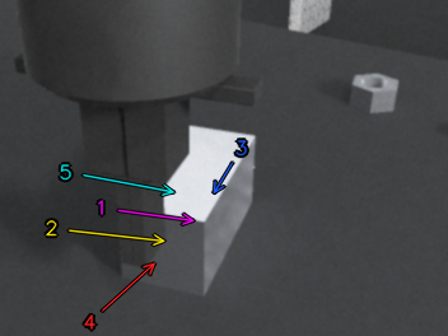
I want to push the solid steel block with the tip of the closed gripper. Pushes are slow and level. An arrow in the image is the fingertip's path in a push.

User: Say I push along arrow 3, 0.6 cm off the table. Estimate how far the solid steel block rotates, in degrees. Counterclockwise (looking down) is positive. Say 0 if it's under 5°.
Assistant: 0
